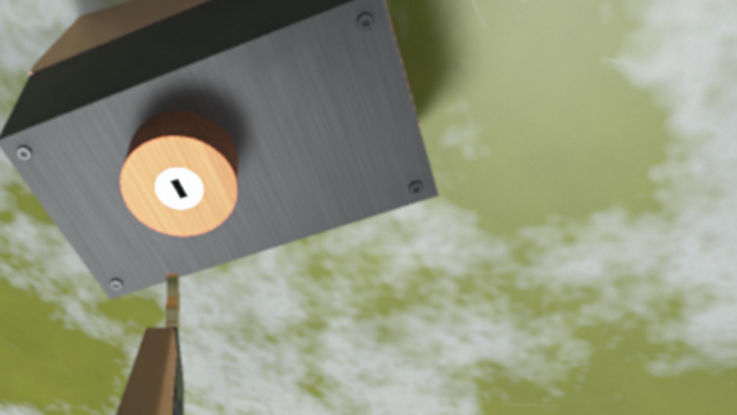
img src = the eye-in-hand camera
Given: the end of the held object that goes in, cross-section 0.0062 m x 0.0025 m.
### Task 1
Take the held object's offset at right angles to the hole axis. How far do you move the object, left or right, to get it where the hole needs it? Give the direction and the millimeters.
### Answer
2 mm left
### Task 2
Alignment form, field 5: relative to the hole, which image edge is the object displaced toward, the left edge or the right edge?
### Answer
Right edge
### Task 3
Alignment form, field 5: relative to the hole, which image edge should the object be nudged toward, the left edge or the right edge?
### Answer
Left edge
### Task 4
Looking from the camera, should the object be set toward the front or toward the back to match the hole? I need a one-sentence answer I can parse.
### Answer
It should be set toward the back.
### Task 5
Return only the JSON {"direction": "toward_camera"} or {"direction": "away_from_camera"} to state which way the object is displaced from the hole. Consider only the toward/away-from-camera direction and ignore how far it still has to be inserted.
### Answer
{"direction": "toward_camera"}
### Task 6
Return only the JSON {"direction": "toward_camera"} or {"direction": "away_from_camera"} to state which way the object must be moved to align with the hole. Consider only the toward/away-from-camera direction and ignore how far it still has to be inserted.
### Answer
{"direction": "away_from_camera"}
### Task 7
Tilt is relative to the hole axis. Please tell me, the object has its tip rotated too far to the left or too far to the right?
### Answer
Too far to the left.
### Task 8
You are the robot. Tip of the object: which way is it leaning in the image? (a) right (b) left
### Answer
b
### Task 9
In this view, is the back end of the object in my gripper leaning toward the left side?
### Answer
No
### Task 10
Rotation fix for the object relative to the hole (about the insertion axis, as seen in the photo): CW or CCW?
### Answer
CCW
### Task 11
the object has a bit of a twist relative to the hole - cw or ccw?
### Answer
cw
